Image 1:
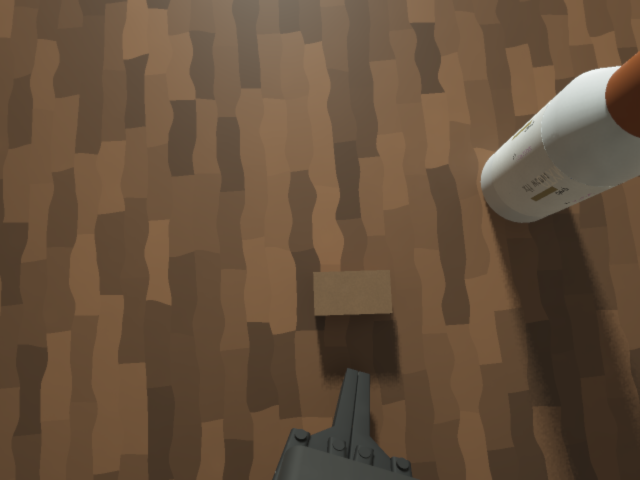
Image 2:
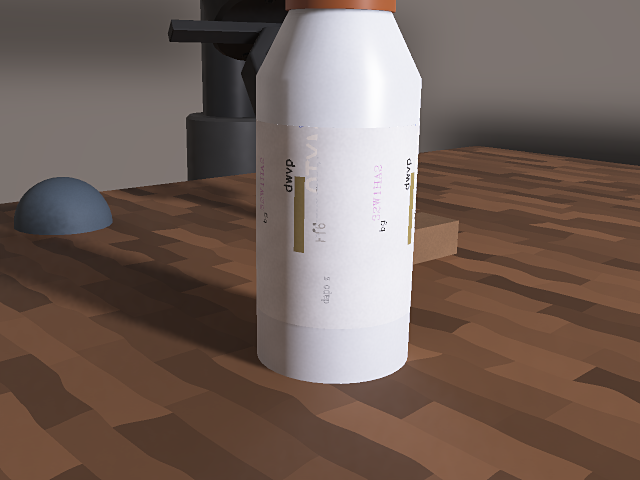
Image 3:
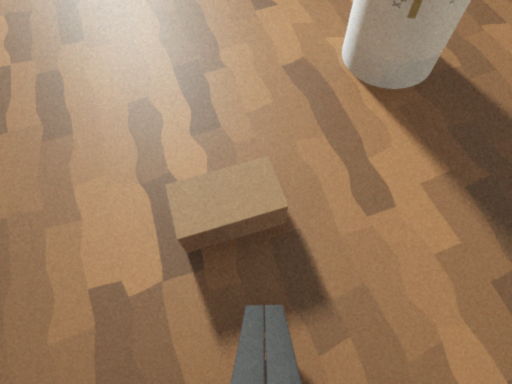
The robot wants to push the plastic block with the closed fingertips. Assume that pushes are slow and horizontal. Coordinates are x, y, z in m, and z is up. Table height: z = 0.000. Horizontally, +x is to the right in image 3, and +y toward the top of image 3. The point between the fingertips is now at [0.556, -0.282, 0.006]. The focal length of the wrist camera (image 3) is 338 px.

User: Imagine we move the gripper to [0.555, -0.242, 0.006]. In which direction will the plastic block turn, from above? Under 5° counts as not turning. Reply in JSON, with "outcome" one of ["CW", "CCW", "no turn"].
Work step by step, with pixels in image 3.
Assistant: The push goes from [264, 326] to [259, 206].
In image 3, it goes mostly up.
The center of mass is at [227, 204].
The push's line passes right of the center of mass.
Pushing up, right of the center of mass, turns it counterclockwise.
Answer: {"outcome": "CCW"}

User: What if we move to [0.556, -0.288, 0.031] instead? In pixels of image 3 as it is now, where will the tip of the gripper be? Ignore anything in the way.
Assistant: [264, 341]
